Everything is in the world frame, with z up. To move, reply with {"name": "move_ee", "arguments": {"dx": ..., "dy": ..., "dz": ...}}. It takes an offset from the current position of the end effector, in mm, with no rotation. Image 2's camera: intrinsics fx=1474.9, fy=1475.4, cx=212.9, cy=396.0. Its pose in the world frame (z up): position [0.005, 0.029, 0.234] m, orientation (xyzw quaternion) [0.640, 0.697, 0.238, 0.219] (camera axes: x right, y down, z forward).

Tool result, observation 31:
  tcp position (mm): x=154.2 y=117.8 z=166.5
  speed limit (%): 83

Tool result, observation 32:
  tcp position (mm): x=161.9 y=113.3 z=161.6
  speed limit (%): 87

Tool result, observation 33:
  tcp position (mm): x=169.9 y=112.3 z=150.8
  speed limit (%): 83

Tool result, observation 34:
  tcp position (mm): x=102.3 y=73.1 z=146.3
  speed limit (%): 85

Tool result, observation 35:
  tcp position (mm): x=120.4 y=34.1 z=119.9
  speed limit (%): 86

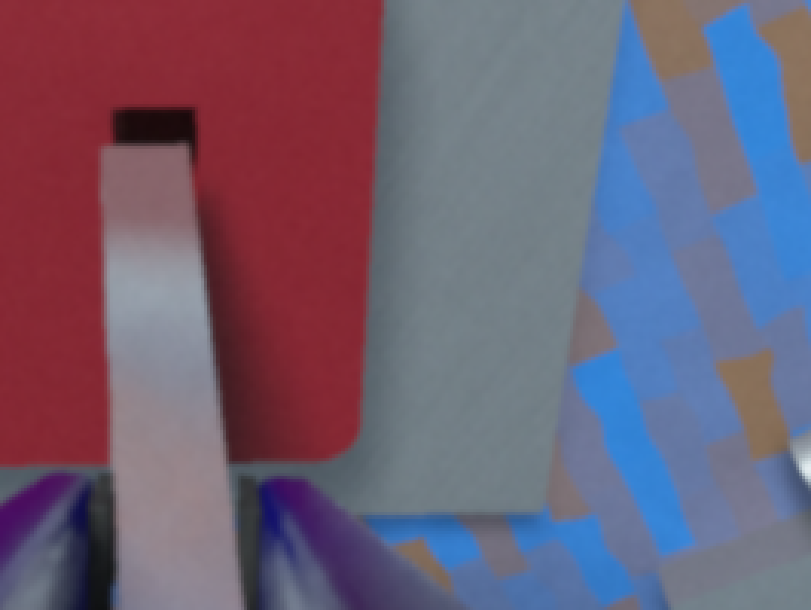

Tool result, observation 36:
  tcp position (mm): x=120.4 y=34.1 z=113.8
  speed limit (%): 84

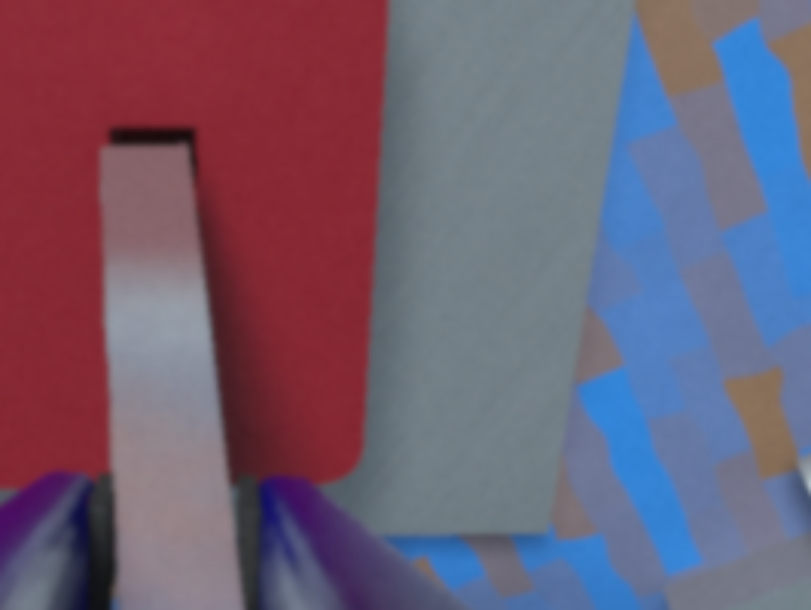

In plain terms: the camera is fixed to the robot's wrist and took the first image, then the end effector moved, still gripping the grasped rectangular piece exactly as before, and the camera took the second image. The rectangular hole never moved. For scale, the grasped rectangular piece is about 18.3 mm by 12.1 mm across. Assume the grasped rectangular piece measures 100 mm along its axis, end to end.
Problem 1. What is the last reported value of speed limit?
84%

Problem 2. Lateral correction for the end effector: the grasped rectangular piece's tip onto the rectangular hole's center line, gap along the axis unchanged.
{"name": "move_ee", "arguments": {"dx": 0.2, "dy": 1.4, "dz": 0.0}}

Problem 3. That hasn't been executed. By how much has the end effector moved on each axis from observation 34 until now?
x=18.1 y=-39.0 z=-32.5

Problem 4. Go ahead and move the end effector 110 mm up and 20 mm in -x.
{"name": "move_ee", "arguments": {"dx": -20.0, "dy": 0.0, "dz": 110.0}}
